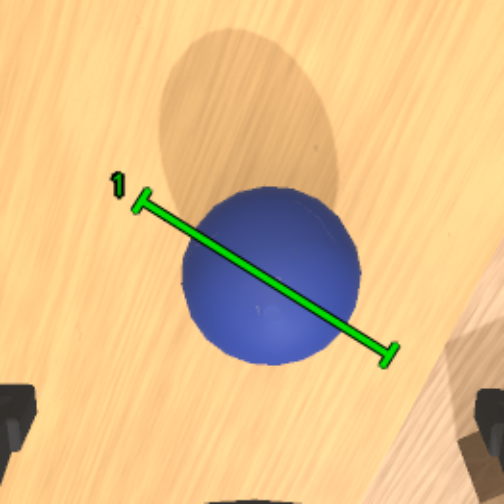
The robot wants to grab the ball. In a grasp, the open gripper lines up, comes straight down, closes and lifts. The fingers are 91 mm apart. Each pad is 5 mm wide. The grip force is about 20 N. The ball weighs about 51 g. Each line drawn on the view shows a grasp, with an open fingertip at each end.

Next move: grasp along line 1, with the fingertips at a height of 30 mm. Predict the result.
It's held firmly, and lifts cleanly.
